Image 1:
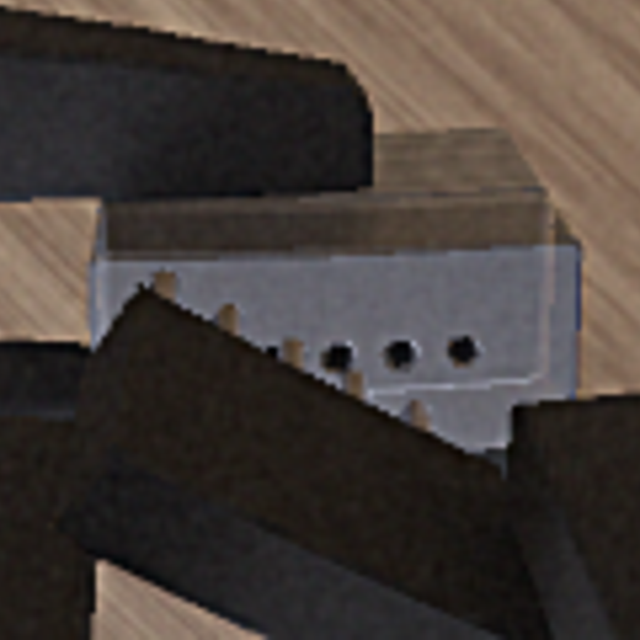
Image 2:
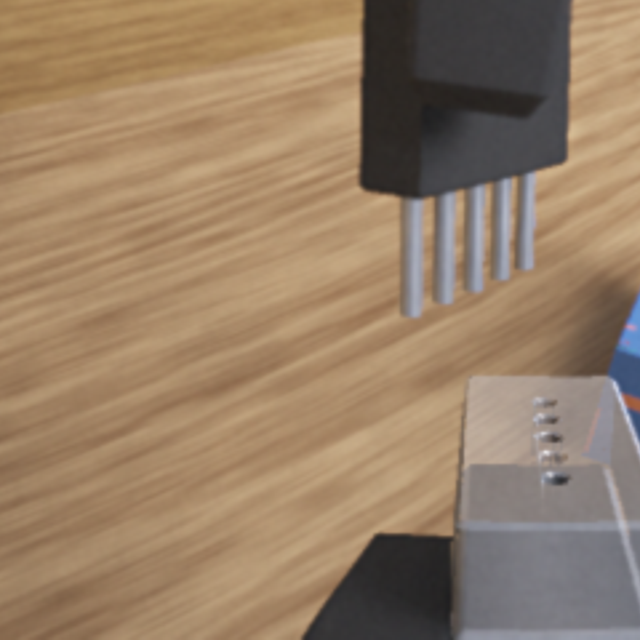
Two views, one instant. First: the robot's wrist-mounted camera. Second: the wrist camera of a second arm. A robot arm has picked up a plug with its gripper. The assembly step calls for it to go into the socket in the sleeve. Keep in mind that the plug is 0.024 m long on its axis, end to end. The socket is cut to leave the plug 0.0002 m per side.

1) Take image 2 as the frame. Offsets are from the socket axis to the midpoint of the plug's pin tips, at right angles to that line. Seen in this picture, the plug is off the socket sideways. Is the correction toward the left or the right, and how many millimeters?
Toward the right, 5.8 mm

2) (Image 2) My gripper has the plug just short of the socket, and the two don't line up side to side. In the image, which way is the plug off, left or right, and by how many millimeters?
Left, 5.8 mm

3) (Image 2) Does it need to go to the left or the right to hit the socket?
right

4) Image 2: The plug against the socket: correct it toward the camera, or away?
away

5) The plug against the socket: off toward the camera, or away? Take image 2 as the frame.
toward the camera

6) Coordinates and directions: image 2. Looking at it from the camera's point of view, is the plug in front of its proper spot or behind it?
front

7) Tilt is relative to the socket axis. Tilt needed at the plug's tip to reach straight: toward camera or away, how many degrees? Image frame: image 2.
Toward, 2°

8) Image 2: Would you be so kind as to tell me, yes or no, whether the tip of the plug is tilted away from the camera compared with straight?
Yes
